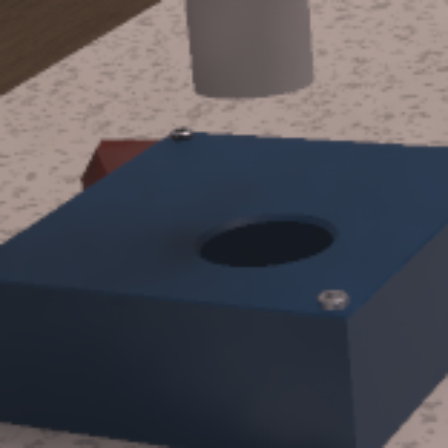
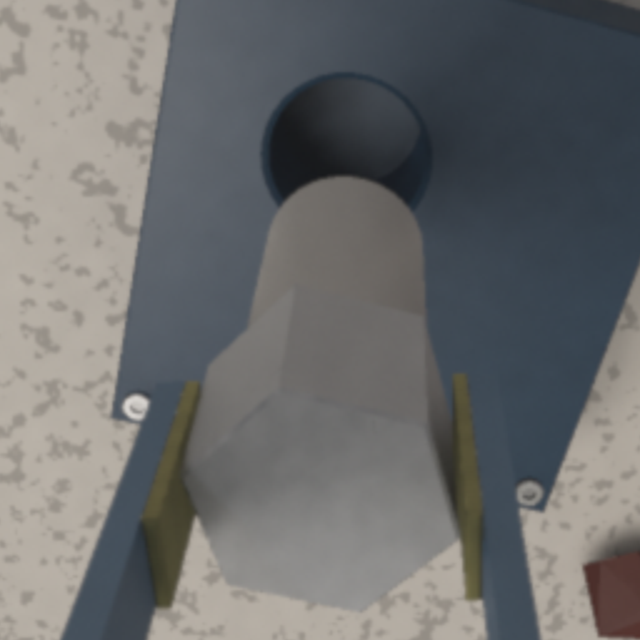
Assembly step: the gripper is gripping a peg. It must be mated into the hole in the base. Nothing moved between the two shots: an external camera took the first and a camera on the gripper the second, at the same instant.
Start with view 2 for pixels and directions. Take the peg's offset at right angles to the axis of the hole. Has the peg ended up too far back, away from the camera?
Yes
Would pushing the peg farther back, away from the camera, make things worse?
Yes
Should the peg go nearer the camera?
Yes
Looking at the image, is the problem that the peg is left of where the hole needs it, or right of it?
It's right of it.
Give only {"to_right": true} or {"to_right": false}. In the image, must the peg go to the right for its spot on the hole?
{"to_right": false}
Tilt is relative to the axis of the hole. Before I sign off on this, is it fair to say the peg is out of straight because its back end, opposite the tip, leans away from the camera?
Yes
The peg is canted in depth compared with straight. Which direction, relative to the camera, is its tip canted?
Toward the camera
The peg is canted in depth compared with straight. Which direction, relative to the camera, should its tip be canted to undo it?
Away from the camera
